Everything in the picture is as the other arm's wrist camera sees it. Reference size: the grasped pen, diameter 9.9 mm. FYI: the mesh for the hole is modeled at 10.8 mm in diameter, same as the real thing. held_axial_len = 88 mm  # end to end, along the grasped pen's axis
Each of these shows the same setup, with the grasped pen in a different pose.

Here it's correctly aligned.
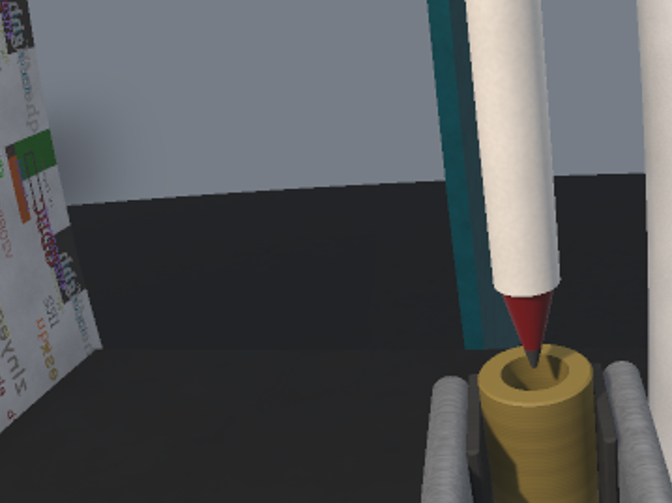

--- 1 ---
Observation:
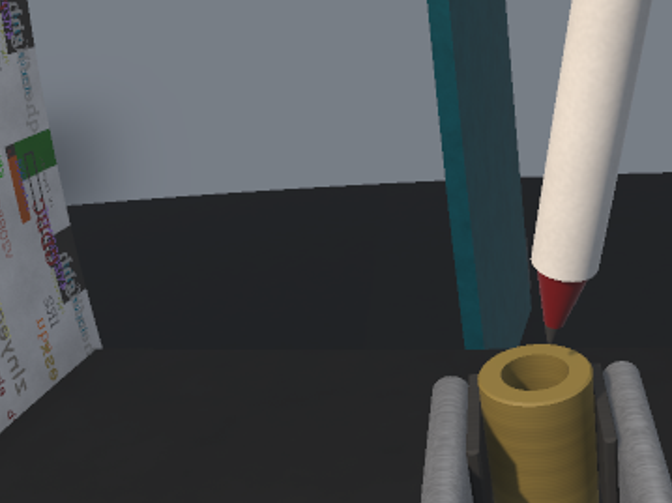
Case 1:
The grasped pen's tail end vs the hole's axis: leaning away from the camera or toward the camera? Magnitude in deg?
9° toward
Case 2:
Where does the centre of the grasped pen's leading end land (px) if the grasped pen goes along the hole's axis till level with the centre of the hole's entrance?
[552, 367]

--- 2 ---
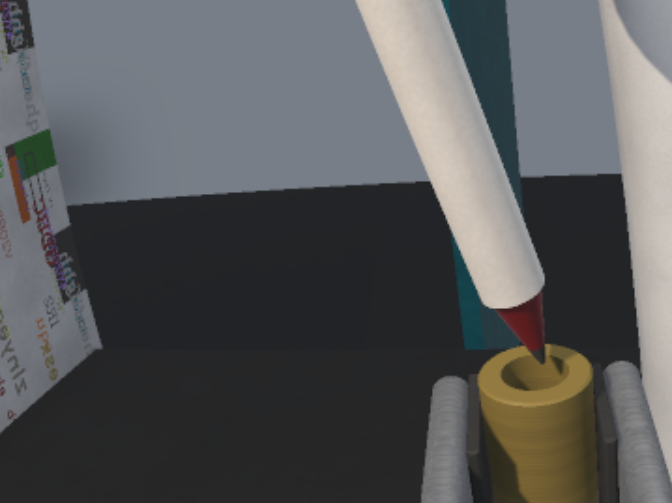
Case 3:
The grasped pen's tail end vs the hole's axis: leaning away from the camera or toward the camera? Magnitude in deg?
7° toward
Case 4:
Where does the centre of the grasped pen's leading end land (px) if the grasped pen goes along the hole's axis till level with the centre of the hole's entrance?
[543, 371]

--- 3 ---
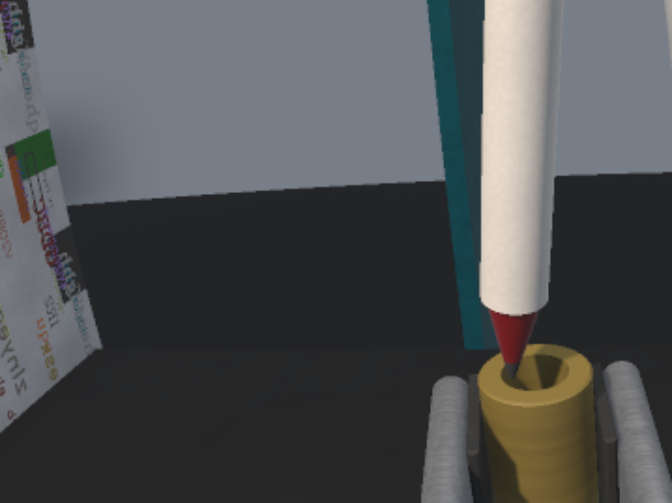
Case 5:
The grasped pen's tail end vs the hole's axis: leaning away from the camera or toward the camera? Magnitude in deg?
5° toward
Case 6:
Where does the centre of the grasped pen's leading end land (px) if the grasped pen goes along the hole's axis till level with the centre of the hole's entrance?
[512, 378]

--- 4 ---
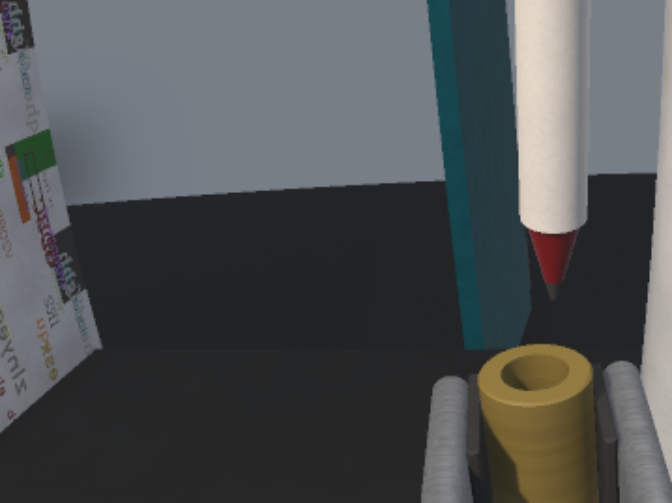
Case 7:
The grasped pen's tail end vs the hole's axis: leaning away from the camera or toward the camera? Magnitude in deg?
8° toward
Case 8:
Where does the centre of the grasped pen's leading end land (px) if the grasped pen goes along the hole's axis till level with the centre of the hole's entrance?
[557, 352]

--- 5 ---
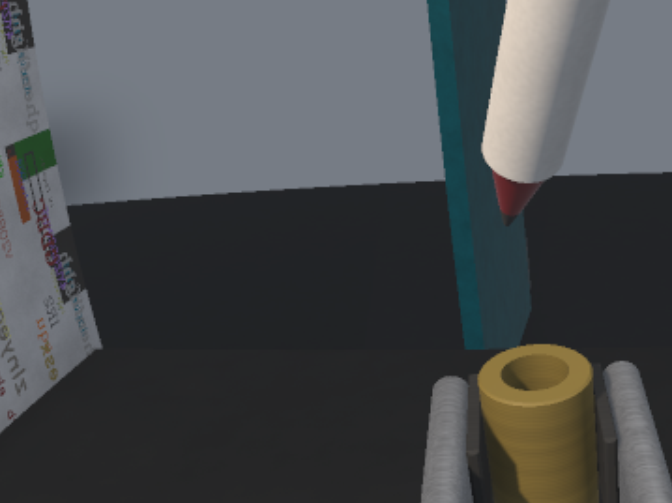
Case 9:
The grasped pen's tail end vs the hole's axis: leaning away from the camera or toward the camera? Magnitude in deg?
32° toward
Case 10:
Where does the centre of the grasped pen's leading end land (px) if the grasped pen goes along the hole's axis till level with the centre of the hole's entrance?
[525, 409]

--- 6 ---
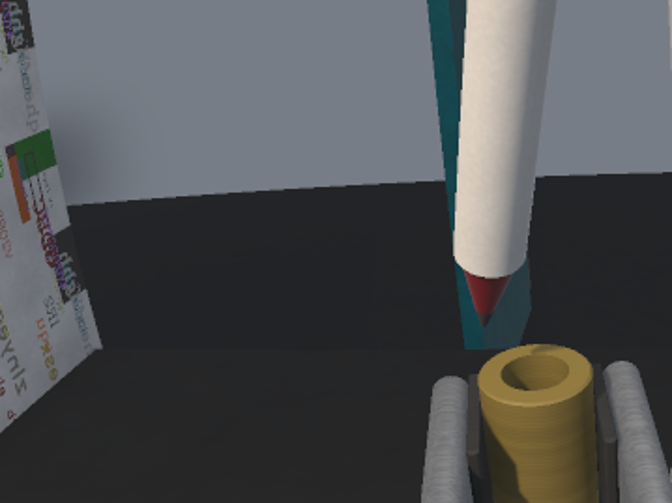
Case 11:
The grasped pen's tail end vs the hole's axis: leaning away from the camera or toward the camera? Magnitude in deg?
20° toward
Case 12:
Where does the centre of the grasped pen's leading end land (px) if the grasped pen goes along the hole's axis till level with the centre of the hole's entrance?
[490, 384]

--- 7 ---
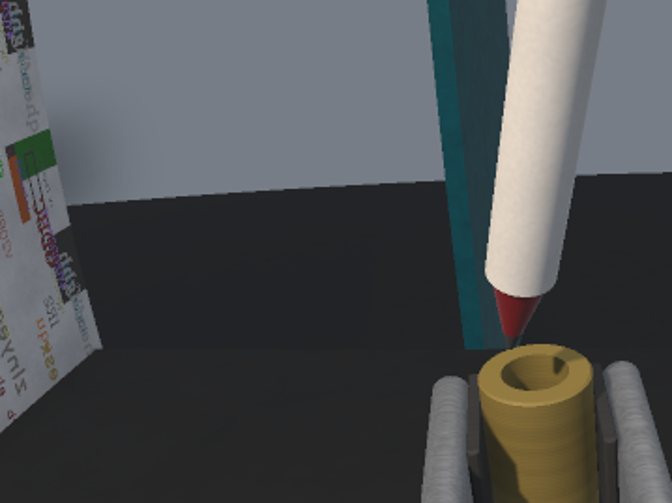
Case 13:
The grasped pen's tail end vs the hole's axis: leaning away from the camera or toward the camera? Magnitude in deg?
16° toward
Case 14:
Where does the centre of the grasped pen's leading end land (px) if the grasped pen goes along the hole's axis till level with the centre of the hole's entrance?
[514, 388]
